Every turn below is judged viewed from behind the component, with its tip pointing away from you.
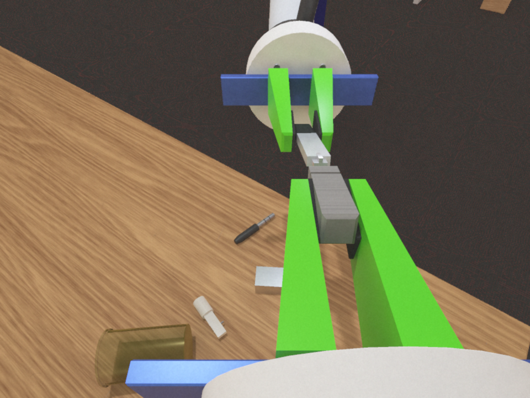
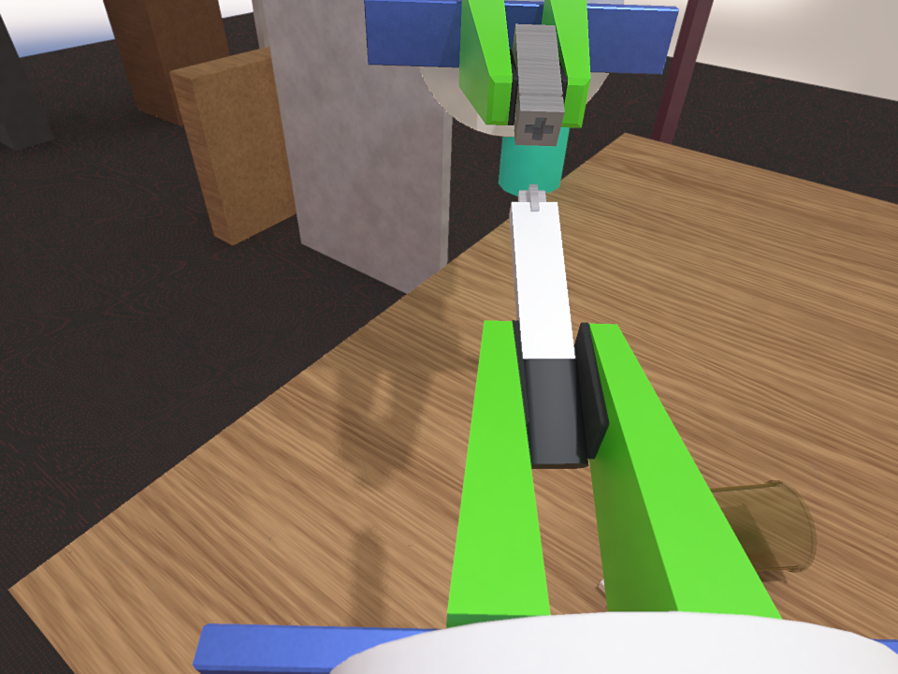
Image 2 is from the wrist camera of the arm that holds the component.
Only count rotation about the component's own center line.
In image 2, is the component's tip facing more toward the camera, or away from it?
Away
